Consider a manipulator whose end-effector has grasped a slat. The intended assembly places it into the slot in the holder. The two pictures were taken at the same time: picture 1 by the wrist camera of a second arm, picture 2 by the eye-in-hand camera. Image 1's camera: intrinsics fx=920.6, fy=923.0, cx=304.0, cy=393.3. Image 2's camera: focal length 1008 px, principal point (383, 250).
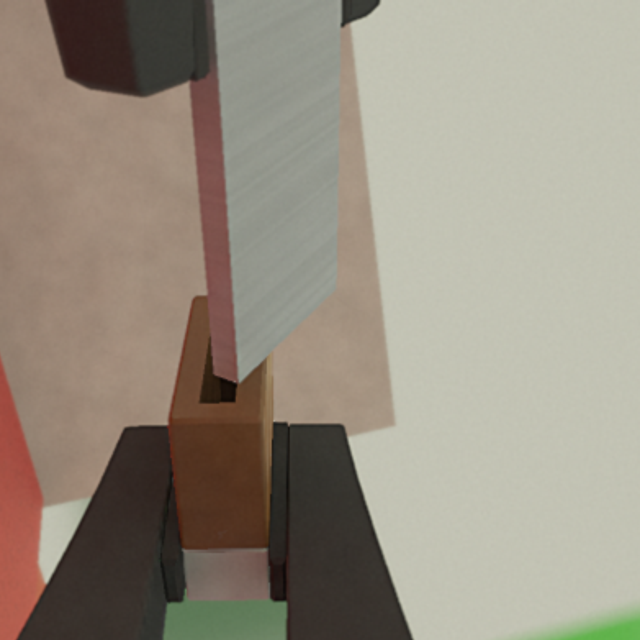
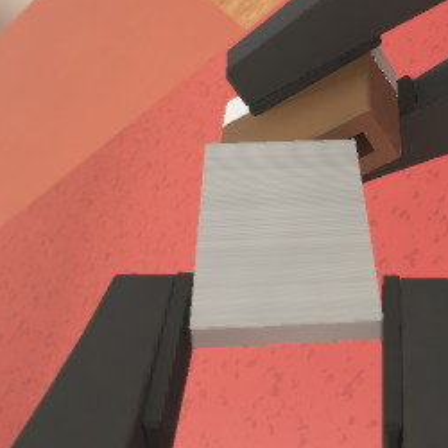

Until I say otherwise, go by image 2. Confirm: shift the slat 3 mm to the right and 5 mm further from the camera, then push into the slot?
No. Tilt the slat's back end 4° to the left and 3° further from the camera, pivoting on its tip. Roll it 31° anticlockwise, as seen from its back end. Then make that move, and slide it straight in.
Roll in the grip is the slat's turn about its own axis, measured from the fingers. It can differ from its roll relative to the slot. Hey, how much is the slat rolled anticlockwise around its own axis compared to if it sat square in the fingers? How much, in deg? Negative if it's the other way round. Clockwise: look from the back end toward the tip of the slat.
0
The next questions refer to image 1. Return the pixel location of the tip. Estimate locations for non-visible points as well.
(279, 330)
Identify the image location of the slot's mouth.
(224, 349)
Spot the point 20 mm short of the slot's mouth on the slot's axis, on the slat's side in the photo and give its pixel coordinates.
(211, 163)
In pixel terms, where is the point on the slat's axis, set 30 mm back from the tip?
(270, 32)
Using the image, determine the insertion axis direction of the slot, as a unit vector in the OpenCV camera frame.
[0.01, 0.84, 0.55]
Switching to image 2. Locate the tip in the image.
(281, 150)
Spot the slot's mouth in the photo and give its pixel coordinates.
(305, 173)
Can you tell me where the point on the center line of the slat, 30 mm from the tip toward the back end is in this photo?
(286, 288)
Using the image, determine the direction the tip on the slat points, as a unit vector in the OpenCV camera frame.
[-0.10, -0.58, 0.81]
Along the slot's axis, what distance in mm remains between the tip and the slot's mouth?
2 mm
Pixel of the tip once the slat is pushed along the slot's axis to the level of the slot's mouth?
(282, 141)
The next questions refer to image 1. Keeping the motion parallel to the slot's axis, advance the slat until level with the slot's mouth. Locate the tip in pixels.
(279, 348)
